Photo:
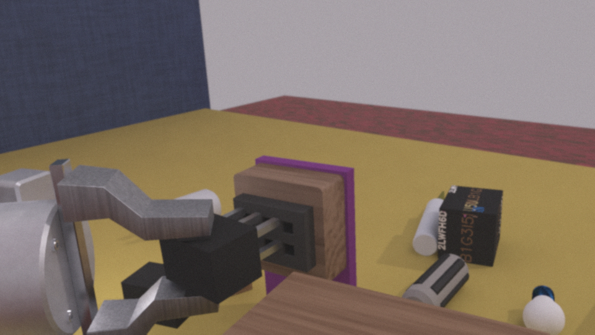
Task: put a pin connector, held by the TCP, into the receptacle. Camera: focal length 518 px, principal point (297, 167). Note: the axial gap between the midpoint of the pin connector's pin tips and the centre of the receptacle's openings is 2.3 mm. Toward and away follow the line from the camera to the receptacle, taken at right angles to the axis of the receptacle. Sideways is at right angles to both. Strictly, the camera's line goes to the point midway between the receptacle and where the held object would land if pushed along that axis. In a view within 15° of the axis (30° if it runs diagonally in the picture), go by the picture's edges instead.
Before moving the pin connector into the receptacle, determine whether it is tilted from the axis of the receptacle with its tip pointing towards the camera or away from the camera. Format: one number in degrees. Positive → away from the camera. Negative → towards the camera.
-7

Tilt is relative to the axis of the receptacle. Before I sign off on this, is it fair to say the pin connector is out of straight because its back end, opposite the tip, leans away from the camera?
Yes

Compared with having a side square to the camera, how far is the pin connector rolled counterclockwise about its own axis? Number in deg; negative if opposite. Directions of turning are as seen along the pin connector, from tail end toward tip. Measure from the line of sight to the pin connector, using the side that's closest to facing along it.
-33

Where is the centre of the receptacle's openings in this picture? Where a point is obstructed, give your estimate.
(268, 234)

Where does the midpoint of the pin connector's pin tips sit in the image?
(260, 226)

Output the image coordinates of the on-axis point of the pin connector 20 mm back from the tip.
(230, 242)

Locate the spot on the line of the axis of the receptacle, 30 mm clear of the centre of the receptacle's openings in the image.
(229, 259)

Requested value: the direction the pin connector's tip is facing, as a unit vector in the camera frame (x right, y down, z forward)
[0.65, -0.30, 0.70]

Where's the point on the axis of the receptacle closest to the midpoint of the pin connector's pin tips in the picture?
(265, 236)

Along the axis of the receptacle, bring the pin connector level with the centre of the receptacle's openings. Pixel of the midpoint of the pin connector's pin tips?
(262, 225)
